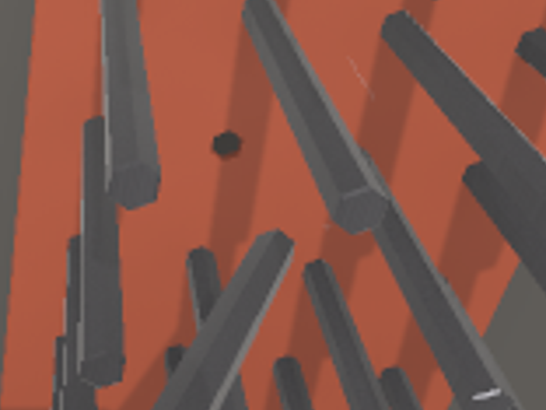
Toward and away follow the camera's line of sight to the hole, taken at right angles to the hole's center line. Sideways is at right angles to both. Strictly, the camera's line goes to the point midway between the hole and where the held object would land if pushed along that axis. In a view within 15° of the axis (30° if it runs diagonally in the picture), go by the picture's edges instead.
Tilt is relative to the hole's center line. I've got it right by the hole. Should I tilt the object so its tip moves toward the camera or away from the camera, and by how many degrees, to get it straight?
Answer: Tip toward the camera, 14.6°
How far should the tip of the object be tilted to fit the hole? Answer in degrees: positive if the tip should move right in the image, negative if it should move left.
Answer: -18.9°
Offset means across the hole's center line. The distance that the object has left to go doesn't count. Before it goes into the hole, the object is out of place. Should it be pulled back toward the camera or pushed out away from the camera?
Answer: Pushed out
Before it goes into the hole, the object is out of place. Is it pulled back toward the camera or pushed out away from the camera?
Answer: Pulled back
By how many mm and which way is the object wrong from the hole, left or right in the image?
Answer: 2.5 mm right
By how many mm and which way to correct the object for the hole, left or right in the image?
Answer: 2.5 mm left
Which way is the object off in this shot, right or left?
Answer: It's off to the right.
